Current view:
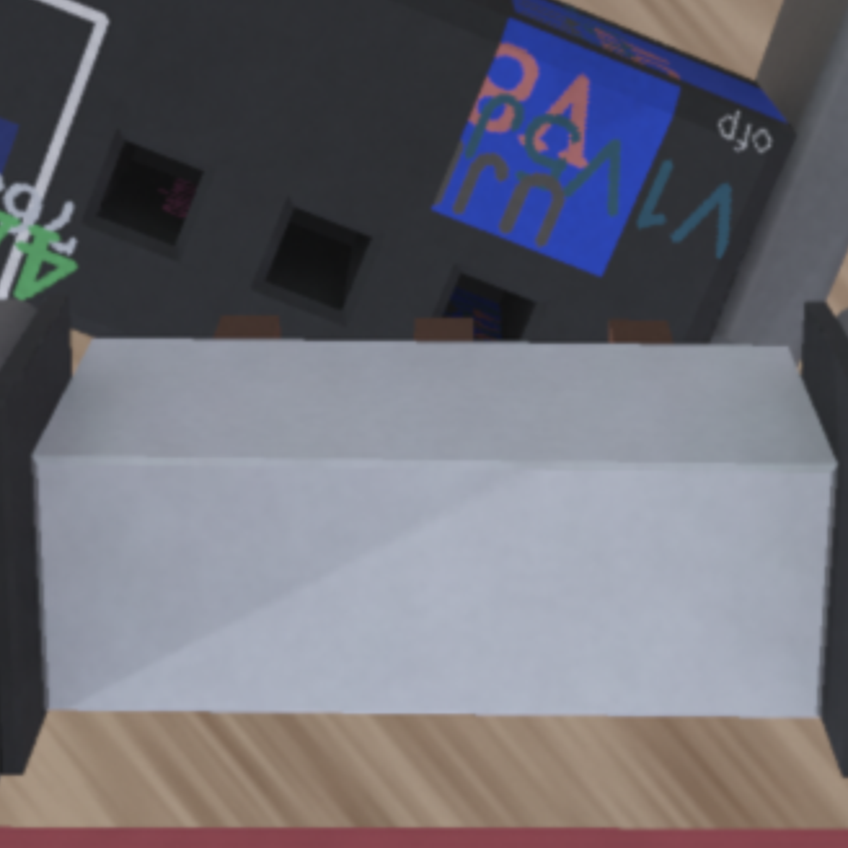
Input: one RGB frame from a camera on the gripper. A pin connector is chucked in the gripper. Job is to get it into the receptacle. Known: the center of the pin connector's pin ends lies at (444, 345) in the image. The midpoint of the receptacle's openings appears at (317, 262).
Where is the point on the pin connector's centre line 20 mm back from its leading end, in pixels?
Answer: (439, 467)
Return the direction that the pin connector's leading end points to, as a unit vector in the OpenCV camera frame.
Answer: [-0.01, -0.29, 0.96]
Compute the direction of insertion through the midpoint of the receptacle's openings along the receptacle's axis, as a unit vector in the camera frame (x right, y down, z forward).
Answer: [-0.02, -0.26, 0.96]
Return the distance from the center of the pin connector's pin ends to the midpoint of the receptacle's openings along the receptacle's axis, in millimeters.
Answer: 11
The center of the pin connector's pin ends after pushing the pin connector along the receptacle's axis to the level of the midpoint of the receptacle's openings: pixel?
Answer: (444, 294)
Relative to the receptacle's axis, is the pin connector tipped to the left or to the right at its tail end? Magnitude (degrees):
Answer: 0.6 degrees left
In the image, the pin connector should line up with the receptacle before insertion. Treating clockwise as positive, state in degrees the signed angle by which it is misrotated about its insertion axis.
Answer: -21.7°
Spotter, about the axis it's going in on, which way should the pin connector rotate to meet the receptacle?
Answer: Clockwise
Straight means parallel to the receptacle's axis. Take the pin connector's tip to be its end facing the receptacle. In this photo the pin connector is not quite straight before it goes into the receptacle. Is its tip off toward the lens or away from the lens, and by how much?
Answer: Toward the lens, 1.8°
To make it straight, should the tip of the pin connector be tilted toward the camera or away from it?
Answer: The tip should be tilted 1.8° away from the camera.
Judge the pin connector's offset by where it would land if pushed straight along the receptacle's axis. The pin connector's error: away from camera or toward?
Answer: Away from the camera.
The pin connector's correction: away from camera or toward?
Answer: Toward the camera.
